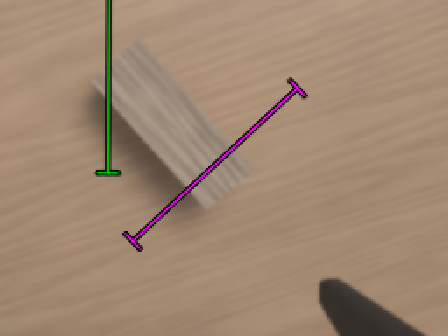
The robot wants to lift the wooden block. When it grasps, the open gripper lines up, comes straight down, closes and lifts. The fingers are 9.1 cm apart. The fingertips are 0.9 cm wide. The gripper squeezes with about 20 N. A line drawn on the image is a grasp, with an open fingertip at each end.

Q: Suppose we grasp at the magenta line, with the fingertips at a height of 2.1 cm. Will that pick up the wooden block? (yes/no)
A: yes
